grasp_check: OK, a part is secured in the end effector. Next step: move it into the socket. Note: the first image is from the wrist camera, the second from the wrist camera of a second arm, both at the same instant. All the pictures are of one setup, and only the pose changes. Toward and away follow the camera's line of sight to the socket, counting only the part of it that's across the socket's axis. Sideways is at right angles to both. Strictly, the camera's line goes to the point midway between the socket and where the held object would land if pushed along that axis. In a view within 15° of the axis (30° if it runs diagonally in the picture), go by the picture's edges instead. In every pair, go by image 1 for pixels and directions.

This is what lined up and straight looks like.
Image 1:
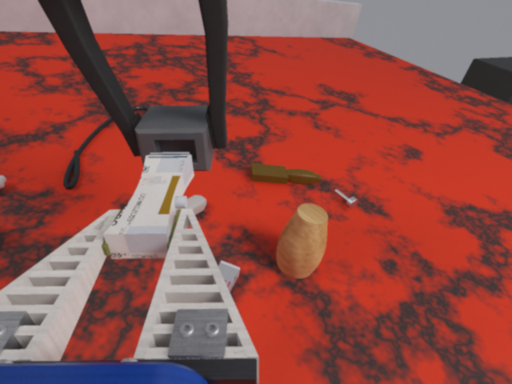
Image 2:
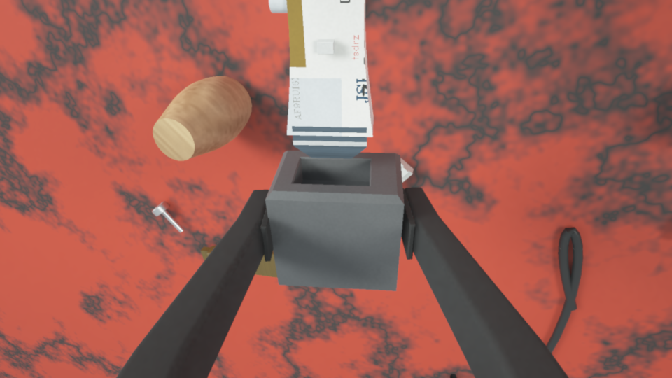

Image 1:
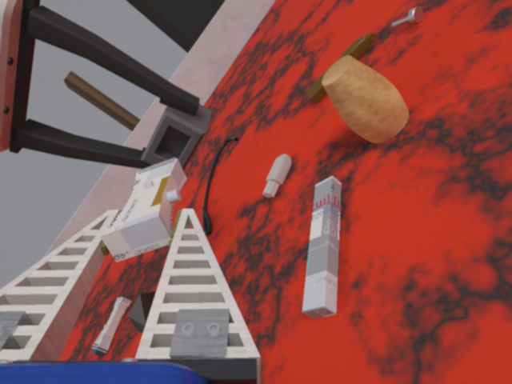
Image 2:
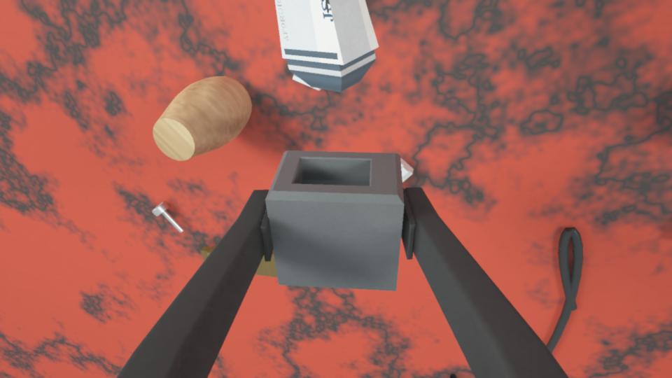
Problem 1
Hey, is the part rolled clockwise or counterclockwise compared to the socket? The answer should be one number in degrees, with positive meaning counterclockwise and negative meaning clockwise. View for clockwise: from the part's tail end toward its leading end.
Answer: -40

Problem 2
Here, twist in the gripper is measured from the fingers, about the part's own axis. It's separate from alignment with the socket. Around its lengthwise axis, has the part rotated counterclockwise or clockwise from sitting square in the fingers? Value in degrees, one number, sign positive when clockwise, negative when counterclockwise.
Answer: -18

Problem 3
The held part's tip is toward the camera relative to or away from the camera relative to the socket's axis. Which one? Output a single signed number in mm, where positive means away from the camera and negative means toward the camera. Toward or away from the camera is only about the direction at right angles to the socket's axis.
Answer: 1.4

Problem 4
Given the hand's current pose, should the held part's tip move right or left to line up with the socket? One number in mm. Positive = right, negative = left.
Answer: -1.4

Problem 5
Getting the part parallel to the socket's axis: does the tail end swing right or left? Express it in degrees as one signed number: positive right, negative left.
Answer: -1

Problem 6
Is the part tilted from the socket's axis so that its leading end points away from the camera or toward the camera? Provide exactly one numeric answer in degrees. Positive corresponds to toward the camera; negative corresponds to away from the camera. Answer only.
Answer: -10
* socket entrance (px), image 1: (172, 145)

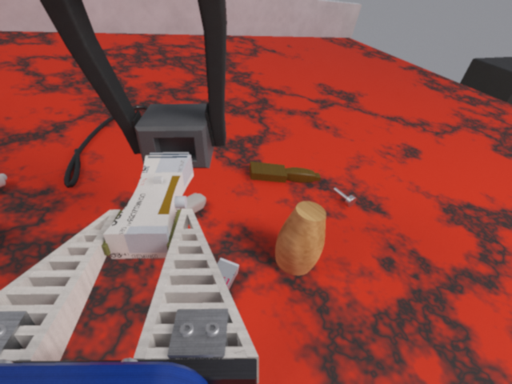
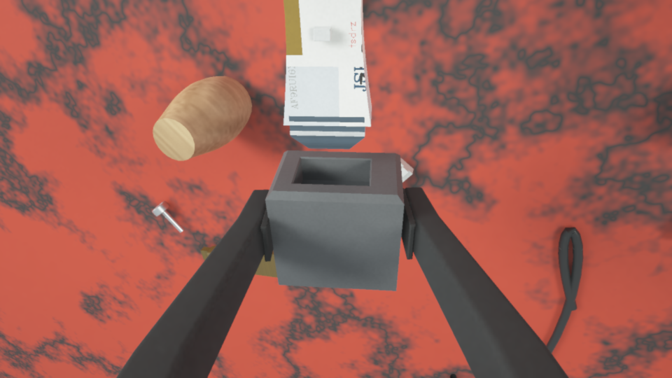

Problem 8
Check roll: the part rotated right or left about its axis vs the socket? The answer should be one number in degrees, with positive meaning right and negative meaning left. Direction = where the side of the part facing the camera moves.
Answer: 0

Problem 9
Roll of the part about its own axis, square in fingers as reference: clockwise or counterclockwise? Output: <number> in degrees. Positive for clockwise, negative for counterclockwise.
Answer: 0

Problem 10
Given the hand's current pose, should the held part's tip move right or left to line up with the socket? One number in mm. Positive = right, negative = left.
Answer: -0.6

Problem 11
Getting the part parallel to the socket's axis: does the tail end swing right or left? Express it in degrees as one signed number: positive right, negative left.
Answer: 0
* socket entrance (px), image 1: (175, 149)

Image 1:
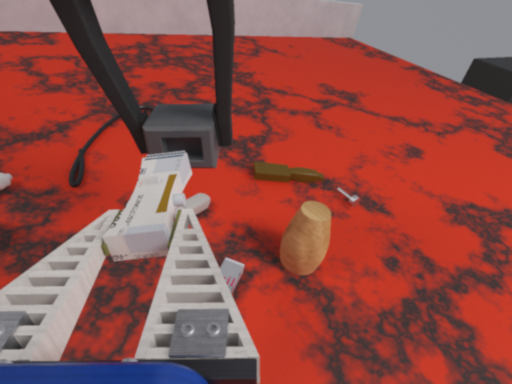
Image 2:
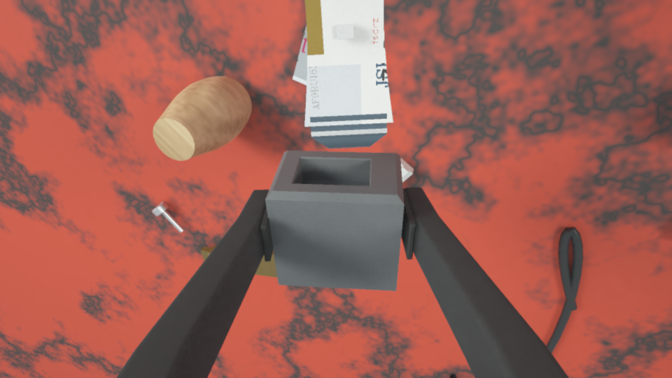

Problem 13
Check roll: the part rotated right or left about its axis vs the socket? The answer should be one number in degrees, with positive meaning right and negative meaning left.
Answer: -6

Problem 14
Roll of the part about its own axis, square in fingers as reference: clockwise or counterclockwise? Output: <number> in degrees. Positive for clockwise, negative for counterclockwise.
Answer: -6

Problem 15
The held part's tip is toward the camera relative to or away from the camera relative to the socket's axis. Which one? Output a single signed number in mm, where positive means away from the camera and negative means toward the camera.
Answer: 2.4

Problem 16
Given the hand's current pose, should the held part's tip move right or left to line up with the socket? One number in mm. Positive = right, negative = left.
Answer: 5.1

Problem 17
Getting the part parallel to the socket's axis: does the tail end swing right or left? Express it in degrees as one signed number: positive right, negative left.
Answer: -1

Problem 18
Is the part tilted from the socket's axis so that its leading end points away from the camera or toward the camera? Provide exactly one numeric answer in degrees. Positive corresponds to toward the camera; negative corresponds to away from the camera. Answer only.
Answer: -1
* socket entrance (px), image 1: (182, 149)

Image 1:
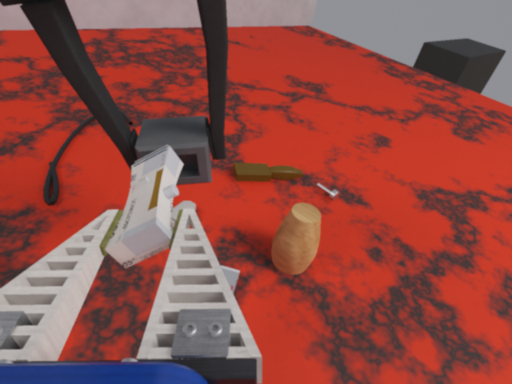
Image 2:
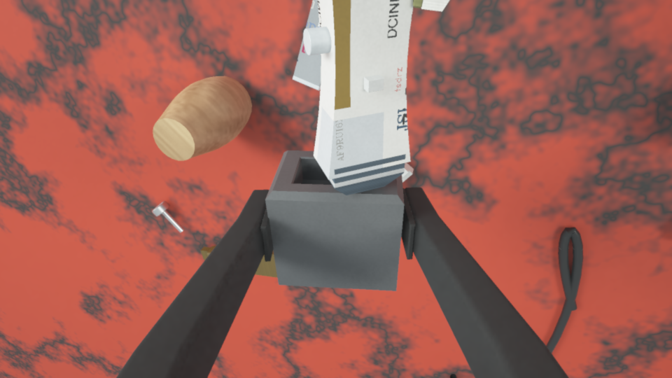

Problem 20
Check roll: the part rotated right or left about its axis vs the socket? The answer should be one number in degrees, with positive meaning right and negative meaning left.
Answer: -26

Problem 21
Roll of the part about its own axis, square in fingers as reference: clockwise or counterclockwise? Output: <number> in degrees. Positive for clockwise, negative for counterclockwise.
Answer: -26

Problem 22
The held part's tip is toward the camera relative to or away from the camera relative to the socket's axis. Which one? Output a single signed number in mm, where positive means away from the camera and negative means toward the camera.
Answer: -6.0

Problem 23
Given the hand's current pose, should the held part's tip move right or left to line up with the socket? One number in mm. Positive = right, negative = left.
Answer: 12.0

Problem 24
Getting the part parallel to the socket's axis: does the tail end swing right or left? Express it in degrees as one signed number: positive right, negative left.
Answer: 1

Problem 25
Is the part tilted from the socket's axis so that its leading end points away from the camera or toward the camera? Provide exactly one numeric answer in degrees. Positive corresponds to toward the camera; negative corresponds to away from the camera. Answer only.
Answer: -1
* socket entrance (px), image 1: (177, 167)
